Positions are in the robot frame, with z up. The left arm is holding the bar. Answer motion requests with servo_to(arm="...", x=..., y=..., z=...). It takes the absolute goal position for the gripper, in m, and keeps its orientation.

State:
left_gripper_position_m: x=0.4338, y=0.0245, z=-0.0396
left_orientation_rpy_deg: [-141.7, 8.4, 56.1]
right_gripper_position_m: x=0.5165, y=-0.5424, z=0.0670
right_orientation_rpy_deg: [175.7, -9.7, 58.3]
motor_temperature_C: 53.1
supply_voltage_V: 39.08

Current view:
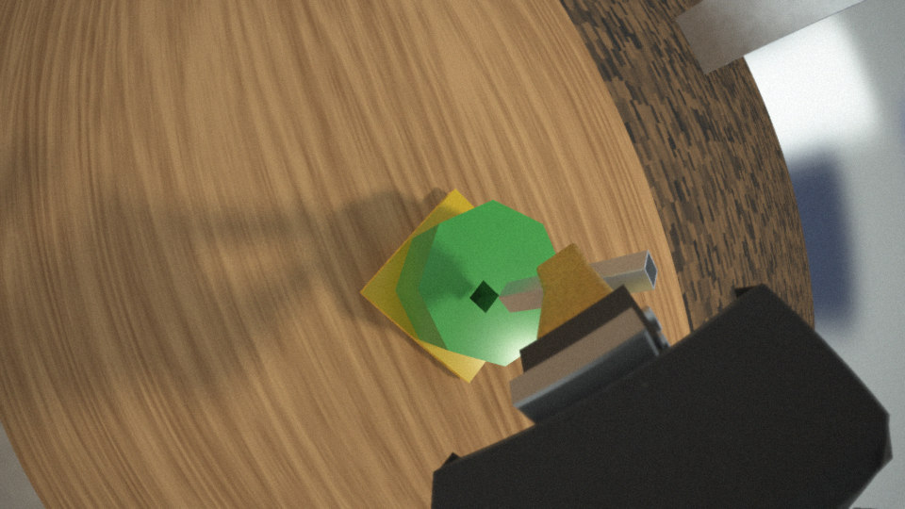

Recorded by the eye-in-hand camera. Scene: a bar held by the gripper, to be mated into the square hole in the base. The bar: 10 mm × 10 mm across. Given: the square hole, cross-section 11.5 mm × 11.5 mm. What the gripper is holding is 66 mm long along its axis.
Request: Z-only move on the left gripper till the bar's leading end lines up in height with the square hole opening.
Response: servo_to(arm="left", x=0.4338, y=0.0245, z=-0.0599)
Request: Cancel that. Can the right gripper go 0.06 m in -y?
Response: servo_to(arm="right", x=0.5165, y=-0.6024, z=0.0670)
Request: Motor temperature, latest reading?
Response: 53.1 C
